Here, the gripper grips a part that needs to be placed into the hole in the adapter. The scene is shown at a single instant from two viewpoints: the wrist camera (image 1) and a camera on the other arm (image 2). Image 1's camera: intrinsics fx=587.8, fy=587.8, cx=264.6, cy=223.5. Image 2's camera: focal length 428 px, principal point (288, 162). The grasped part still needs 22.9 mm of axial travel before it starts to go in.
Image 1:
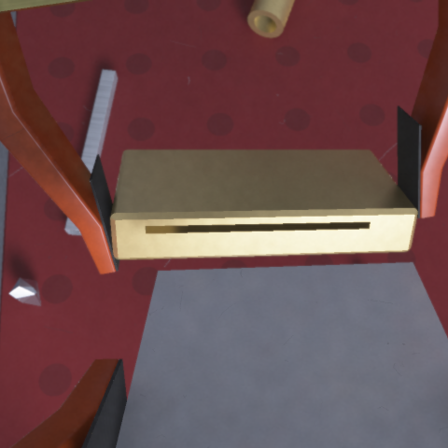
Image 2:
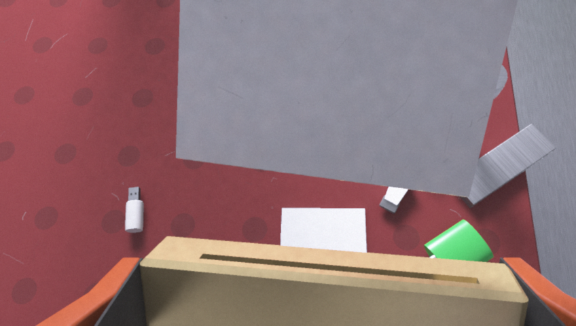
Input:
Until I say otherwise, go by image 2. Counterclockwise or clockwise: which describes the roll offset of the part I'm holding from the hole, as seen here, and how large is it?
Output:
Counterclockwise, 4°.
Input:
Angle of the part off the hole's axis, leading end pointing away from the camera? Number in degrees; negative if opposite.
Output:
1
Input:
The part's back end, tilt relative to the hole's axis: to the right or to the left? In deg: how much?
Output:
6° right
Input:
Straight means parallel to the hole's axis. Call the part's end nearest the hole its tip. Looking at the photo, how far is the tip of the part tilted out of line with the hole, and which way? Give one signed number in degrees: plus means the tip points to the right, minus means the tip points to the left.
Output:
-6°
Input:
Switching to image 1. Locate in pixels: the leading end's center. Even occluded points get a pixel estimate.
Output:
(285, 269)
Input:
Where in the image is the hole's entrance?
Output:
(260, 227)
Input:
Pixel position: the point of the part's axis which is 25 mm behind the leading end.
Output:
(292, 332)
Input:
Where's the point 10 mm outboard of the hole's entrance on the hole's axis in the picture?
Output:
(265, 245)
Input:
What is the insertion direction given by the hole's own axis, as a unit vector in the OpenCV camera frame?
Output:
[-0.14, -0.48, 0.86]
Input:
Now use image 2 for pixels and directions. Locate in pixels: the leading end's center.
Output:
(318, 176)
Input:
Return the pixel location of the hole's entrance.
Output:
(331, 267)
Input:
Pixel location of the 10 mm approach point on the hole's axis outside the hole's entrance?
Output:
(332, 229)
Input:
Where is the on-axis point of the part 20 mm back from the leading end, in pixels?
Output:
(330, 86)
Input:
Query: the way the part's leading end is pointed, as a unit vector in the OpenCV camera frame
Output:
[-0.10, 0.95, 0.30]
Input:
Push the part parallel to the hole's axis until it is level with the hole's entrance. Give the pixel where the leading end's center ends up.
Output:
(317, 267)
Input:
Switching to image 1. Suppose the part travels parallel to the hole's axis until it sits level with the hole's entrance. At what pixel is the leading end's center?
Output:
(272, 226)
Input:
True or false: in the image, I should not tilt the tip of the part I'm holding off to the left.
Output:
False
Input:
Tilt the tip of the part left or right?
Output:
Left
